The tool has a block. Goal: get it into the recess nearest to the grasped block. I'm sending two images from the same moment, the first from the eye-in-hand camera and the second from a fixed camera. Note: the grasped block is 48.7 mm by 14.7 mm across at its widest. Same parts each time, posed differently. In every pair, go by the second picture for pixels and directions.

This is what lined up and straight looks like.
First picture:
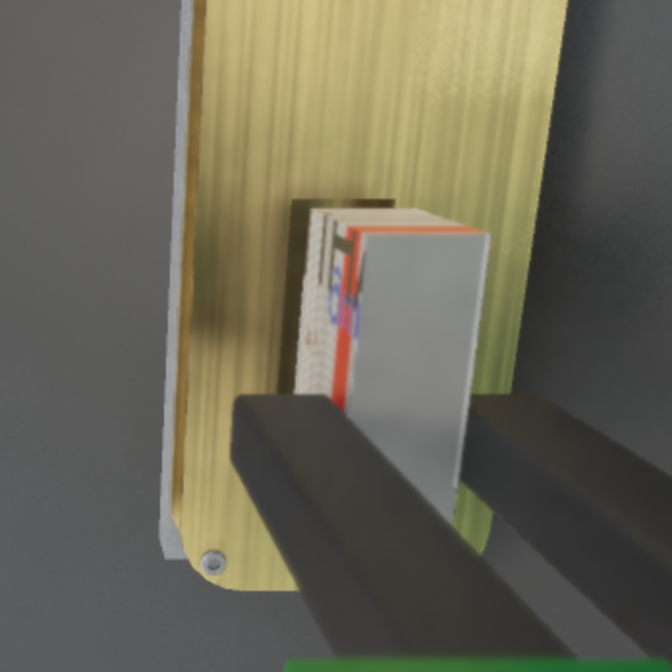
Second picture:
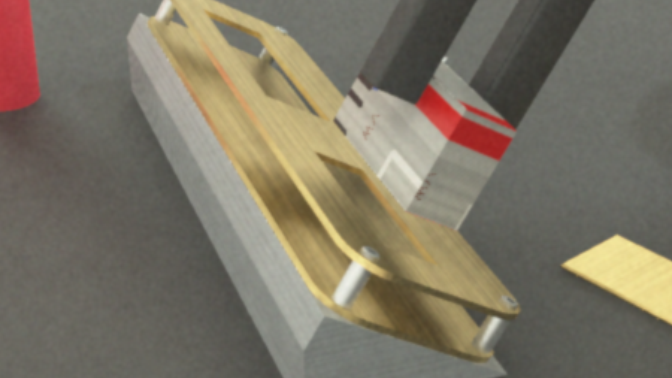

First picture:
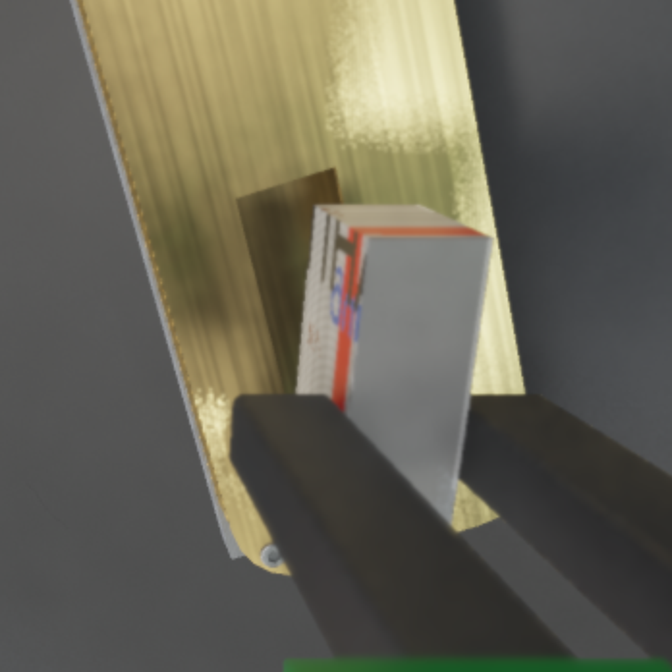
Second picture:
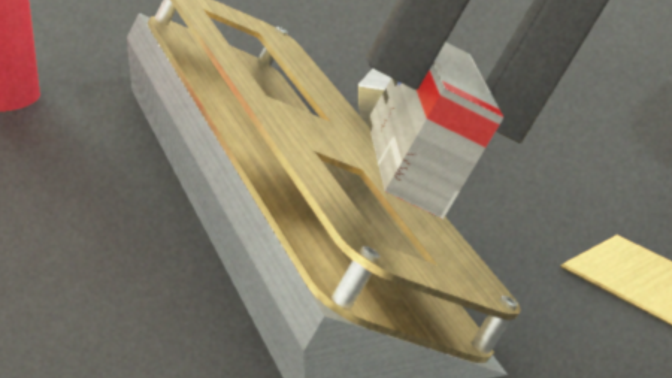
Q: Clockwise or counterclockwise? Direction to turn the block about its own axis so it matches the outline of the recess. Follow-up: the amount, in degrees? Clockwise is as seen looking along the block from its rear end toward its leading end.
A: Counterclockwise, 18°
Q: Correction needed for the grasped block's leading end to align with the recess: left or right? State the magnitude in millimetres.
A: Left, 1.5 mm
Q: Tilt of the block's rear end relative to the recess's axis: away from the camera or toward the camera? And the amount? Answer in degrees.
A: Toward, 2°
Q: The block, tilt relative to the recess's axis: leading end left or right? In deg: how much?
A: 0°
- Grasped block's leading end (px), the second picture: (402, 166)
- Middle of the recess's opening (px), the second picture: (372, 205)

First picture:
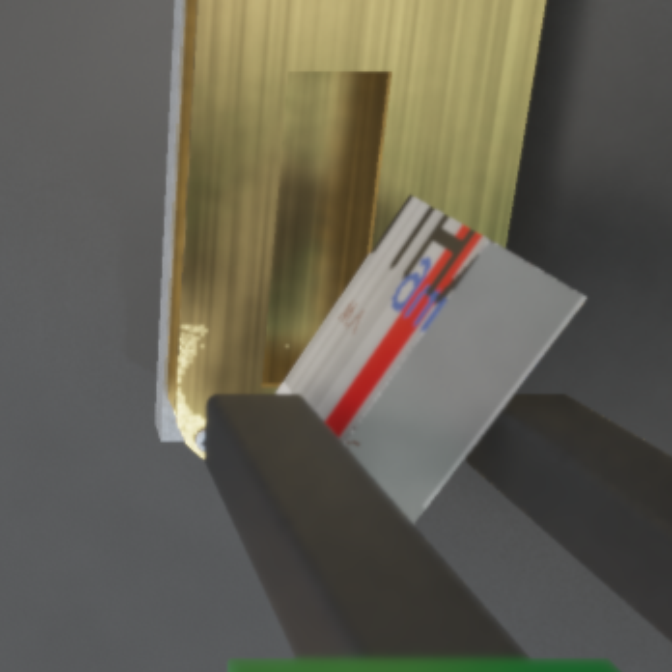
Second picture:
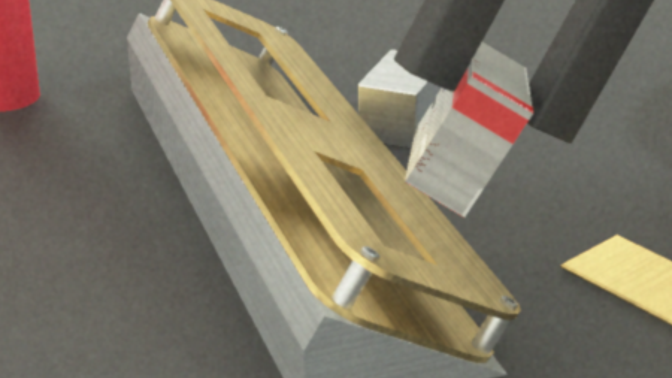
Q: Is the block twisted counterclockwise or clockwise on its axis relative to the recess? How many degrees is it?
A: Clockwise, 28°
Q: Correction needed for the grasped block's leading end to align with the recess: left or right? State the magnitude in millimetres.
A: Left, 9.0 mm
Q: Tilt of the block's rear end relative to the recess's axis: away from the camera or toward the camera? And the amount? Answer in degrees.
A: Toward, 1°
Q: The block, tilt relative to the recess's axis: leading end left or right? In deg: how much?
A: Left, 2°
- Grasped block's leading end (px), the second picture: (438, 170)
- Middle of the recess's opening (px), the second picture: (372, 205)

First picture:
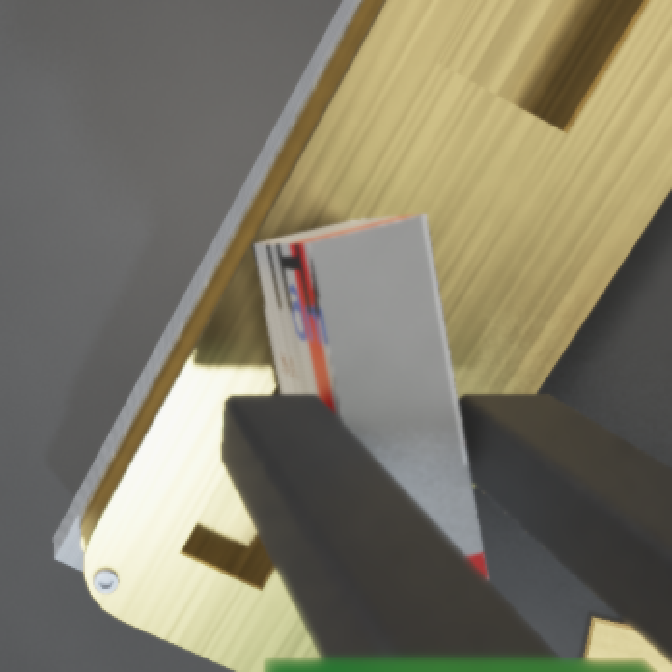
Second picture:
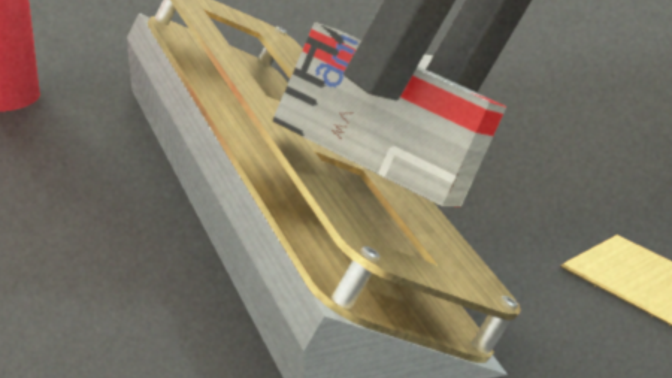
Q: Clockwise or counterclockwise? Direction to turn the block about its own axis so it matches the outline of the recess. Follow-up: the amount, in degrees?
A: Clockwise, 39°
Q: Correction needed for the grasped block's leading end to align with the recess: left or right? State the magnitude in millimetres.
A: Right, 6.6 mm
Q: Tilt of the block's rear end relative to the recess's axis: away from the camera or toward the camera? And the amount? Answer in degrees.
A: Away, 7°
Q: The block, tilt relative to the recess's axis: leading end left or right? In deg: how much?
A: Right, 6°
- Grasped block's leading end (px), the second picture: (365, 164)
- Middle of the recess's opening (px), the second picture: (372, 205)
